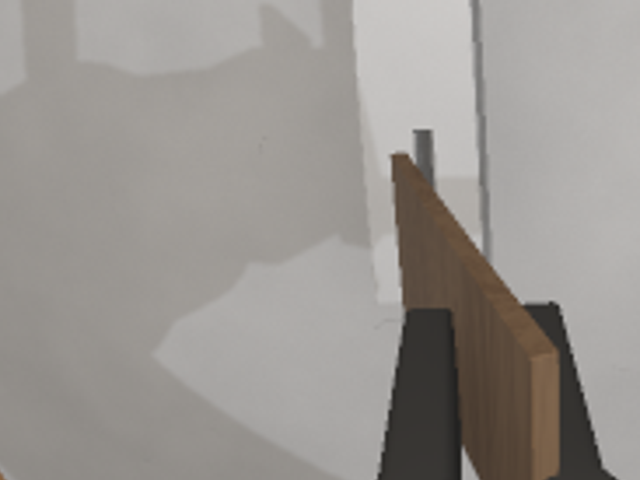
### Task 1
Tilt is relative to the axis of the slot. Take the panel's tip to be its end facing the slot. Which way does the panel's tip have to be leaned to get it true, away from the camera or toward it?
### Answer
Toward
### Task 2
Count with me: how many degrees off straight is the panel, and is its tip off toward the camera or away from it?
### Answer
8 degrees, away from the camera.
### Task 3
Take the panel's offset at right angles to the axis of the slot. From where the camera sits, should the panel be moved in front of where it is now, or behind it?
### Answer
behind
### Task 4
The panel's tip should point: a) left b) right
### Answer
b
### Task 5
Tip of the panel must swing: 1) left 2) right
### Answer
2
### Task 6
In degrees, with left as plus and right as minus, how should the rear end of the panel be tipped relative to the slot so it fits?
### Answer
+19°
